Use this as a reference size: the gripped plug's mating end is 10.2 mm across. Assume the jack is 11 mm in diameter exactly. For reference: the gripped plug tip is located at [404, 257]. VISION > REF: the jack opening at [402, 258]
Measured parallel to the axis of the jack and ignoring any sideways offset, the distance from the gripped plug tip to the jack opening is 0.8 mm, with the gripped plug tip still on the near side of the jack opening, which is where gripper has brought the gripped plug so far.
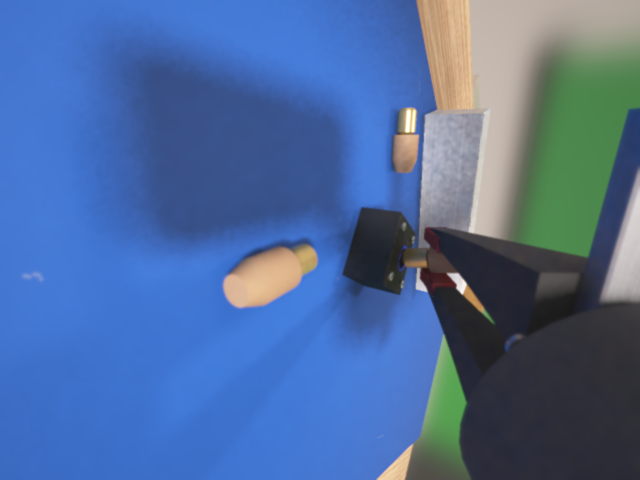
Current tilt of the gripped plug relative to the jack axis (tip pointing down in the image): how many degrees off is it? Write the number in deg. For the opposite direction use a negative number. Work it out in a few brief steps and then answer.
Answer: Tip at [404, 257]
20 mm back along its center line: [444, 258]
If it were straight, that would be at [444, 265]
The difference has a component of 7.1 px up in the image
At about 2.06 px/mm, that's 7.1 / 2.06 = 3.4 mm
Its rear end leans asin(3.4 / 20) = 10° that way, so its tip points down in the image
Answer: 10

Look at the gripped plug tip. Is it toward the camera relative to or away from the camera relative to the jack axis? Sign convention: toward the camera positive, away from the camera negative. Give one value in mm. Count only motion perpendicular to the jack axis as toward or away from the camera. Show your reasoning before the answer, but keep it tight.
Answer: Tip at [404, 257], jack at [402, 258]
Gap along the axis ≈ 0.8 mm
Pushed straight in, it lands at [403, 257]
Its miss has a component of 0.1 px toward the camera
Scale that way ≈ 0.53 px/mm
Offset = 0.1 / 0.53 = 0.2 mm
Answer: 0.2

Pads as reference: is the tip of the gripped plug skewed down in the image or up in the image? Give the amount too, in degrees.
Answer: Down, 11°

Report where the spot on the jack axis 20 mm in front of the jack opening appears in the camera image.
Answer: [442, 266]

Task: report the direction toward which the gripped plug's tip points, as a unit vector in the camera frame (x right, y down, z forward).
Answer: [-0.83, 0.02, 0.56]

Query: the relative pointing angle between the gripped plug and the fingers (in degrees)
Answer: 58°
